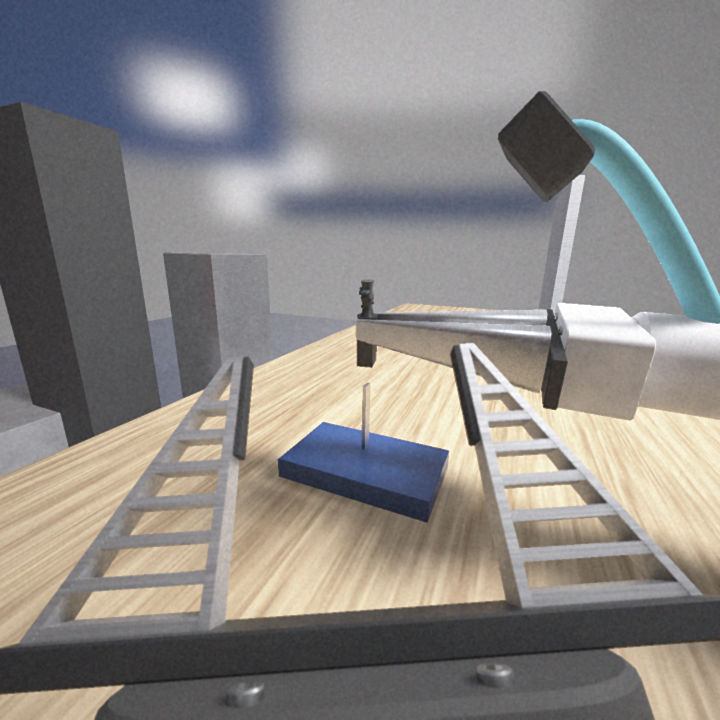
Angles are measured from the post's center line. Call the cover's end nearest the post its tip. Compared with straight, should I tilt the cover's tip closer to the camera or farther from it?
Closer to the camera.
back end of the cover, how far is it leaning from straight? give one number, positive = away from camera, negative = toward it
-4°
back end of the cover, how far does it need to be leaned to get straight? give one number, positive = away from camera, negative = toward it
+4°
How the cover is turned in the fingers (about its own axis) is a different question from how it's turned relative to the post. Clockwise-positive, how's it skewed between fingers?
-11°
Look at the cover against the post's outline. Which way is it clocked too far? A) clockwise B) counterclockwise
B
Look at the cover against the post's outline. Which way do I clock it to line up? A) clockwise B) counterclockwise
A
